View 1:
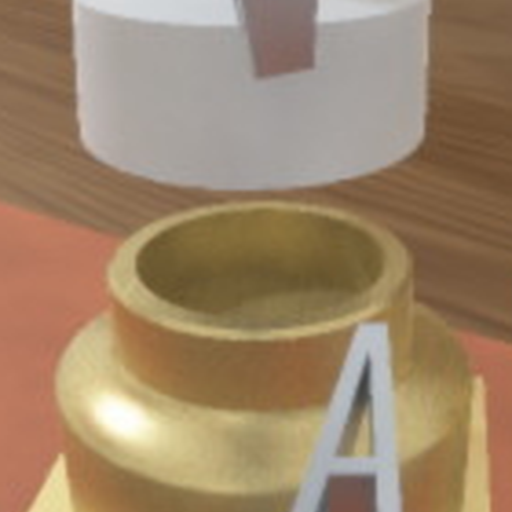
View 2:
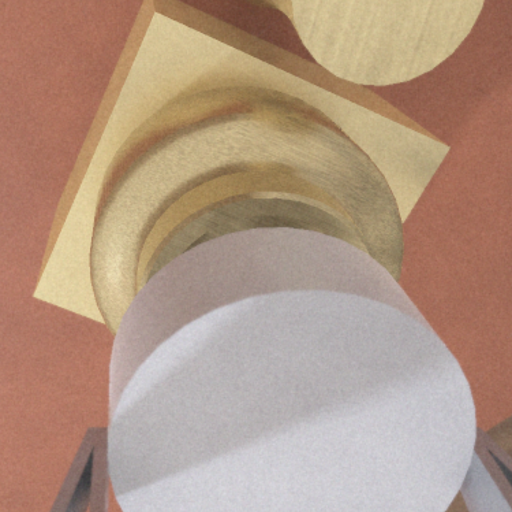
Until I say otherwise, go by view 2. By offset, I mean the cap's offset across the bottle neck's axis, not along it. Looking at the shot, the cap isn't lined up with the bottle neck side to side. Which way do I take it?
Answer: Right

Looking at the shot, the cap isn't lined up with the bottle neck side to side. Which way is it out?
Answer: Left
